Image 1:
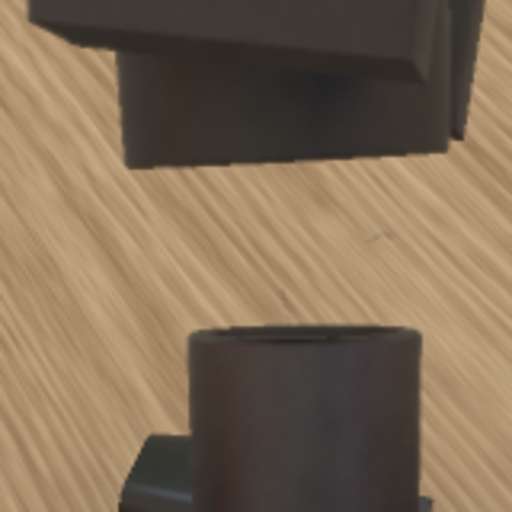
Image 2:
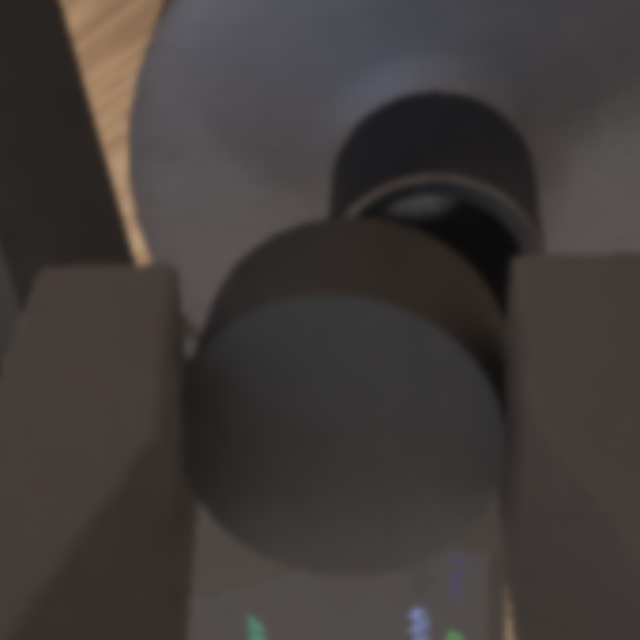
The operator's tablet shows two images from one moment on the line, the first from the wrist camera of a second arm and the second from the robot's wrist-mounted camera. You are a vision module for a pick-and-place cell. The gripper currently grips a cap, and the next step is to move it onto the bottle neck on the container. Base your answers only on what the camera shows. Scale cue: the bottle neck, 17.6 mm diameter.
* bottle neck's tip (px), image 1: (304, 331)
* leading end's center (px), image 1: (287, 160)
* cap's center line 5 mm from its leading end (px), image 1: (283, 82)
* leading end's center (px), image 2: (355, 355)
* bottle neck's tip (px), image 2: (434, 279)
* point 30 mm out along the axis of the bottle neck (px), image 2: (436, 500)
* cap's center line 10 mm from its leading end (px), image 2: (341, 426)
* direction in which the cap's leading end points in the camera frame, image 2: [0.14, -0.56, 0.82]
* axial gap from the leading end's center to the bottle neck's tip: 11.9 mm
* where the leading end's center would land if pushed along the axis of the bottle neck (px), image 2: (360, 279)
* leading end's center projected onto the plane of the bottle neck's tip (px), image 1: (289, 336)

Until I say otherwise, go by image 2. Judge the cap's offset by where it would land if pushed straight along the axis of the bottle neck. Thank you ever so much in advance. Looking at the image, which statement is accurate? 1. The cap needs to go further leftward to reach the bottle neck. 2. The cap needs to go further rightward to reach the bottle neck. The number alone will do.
2

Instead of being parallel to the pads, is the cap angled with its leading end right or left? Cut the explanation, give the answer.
right

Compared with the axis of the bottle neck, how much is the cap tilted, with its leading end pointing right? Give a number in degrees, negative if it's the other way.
4

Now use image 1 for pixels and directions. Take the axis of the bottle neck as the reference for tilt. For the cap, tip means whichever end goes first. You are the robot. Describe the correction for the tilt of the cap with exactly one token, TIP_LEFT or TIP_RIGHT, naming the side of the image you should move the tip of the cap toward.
TIP_LEFT

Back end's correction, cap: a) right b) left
a
